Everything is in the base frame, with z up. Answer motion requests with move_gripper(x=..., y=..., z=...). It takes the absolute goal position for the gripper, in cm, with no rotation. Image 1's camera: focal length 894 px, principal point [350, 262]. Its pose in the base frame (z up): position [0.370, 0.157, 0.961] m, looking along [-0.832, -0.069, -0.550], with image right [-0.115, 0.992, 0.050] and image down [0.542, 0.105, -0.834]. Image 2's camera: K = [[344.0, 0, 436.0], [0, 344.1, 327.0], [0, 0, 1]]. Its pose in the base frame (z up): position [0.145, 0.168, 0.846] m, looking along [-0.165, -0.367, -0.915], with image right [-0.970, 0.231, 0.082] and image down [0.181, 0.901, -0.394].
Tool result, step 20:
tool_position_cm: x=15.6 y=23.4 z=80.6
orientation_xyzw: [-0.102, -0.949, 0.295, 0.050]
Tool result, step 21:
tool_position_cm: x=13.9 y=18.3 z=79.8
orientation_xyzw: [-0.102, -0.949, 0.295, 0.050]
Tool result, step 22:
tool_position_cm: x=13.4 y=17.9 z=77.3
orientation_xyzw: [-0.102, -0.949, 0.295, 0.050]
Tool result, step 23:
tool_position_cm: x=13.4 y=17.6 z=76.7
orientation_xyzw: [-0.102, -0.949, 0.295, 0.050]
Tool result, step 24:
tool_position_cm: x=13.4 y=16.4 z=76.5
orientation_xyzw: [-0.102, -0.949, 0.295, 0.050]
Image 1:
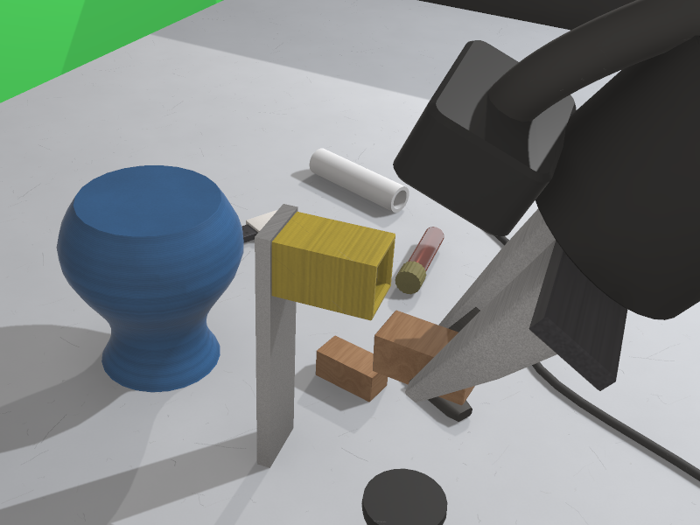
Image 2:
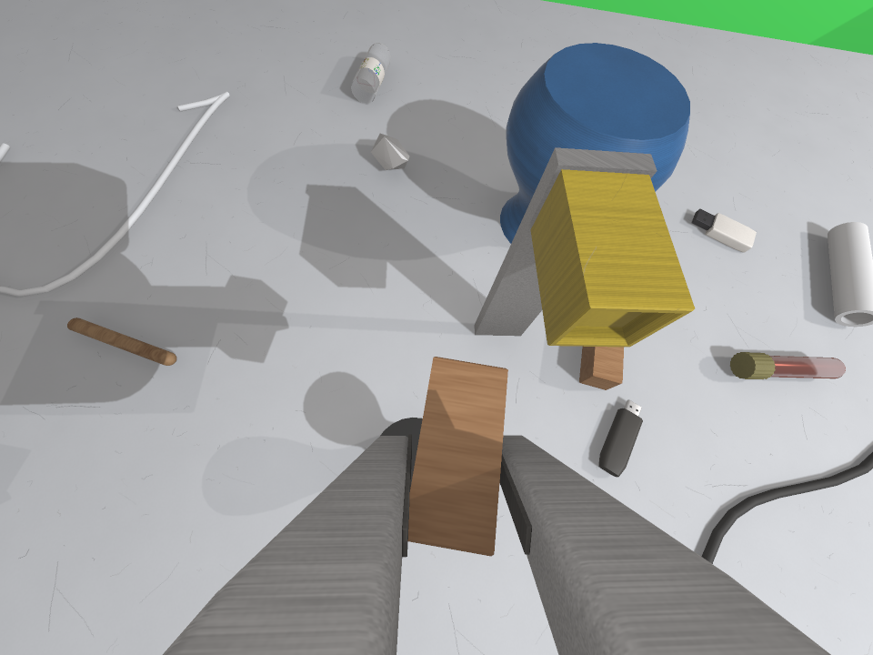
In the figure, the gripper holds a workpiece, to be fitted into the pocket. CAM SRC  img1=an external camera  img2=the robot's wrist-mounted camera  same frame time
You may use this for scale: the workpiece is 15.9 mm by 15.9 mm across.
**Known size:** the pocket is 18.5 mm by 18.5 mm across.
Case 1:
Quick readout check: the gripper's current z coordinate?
76.5 cm
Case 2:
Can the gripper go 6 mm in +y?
move_gripper(x=13.4, y=17.0, z=76.5)
